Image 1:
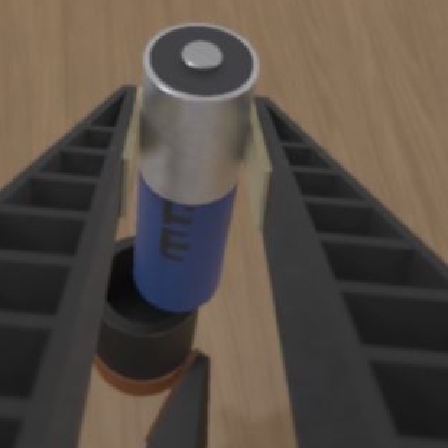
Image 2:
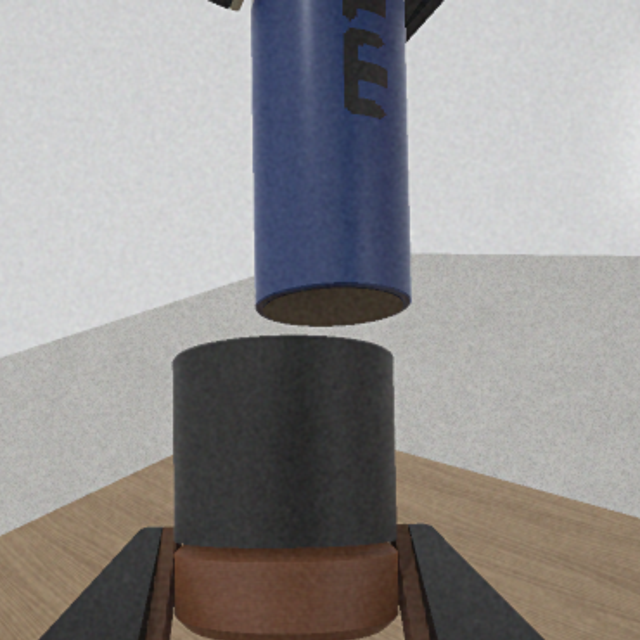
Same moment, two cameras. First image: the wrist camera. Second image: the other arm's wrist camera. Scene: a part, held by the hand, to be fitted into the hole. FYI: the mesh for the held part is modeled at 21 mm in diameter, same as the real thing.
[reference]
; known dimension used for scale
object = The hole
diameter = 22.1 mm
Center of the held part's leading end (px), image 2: (332, 309)
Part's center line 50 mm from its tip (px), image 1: (192, 133)
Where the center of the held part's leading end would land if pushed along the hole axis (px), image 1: (175, 288)
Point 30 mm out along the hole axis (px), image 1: (150, 209)
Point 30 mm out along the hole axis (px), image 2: (278, 134)
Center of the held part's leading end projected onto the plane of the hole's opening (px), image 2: (333, 363)
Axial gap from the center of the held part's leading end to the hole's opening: 7 mm
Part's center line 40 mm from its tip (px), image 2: (326, 22)
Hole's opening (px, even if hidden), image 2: (282, 359)
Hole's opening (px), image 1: (145, 281)
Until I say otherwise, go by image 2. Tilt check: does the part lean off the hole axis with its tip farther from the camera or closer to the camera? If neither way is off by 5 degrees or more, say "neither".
neither
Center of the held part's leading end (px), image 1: (176, 272)
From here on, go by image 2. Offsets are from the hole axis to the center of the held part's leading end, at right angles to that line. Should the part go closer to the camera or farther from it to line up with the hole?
Closer
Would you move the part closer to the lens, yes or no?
Yes
